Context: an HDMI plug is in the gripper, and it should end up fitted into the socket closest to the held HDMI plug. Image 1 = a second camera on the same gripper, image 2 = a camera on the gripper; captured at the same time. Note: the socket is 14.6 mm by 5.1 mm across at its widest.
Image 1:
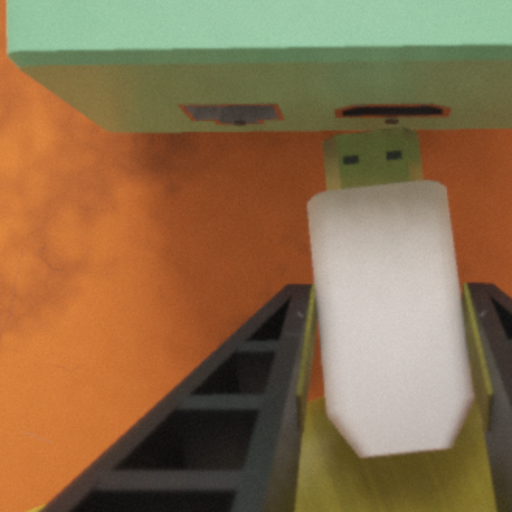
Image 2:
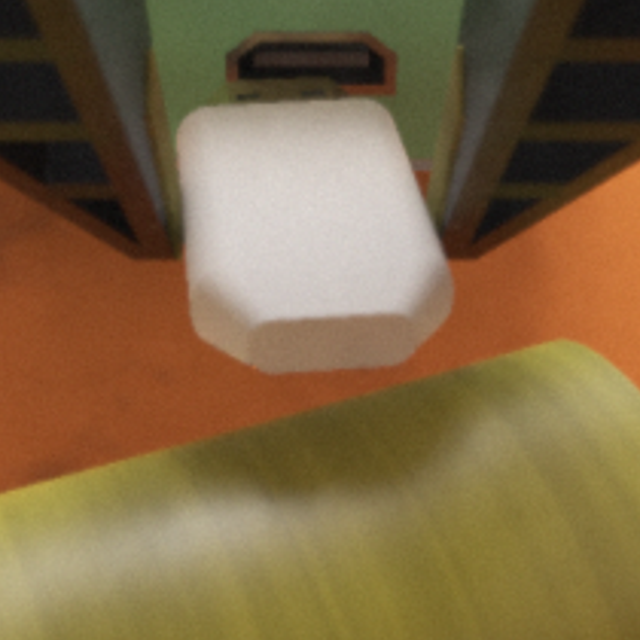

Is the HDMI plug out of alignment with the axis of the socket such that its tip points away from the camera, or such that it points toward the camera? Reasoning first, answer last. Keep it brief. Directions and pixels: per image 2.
If it were straight, the HDMI plug would be seen about 35° from end-on
It's seen about 23° from end-on
Its back end leans 35 - 23 = 12° toward the camera, so its tip points away from the camera
=> Away

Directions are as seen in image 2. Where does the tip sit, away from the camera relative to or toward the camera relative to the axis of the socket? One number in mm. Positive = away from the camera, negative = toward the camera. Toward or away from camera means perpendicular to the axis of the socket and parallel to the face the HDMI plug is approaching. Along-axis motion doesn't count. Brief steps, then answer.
Image 2: tip at [277, 100], socket at [311, 63]
Image 1: tip at [369, 137], socket at [392, 110]
Let g be the gap along the axis, d the offset away from image 2's camera, and s the offset to the right in image 2
s ≈ -3.3 mm
In image 2 it looks 3.5 mm out along the axis: 0.56 g + 0.83 d + 0.02 s = 3.5
In image 1 it looks 3.7 mm out along the axis: 0.97 g + 0.26 d + 0.01 s = 3.7
Solving: g = 3.3 mm, d = 2.1 mm
=> 2.1

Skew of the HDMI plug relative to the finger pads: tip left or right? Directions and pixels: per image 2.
Left

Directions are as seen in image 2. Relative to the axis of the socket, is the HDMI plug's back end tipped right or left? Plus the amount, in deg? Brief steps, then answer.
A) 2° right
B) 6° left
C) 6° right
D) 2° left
Tip at [277, 100]
30 mm back along its center line: [309, 242]
If it were straight, that would be at [272, 310]
The difference has a component of 35.8 px right
At about 12.09 px/mm, that's 35.8 / 12.09 = 3.0 mm
Its back end leans asin(3.0 / 30) = 6° that way, so its tip points left
=> C
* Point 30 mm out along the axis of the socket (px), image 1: [393, 319]
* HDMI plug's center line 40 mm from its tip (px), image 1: [400, 408]
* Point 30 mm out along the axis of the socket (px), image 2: [312, 267]
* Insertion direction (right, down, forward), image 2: [0.00, -0.75, 0.67]
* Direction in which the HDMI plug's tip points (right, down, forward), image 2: [-0.10, -0.57, 0.81]
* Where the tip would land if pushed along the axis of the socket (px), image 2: [277, 80]
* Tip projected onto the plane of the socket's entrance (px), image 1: [369, 114]

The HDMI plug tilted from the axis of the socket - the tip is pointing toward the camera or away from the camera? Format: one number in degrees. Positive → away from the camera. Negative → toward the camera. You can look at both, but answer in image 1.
13

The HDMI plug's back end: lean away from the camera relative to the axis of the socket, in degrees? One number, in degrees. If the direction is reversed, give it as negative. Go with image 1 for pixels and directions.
-13
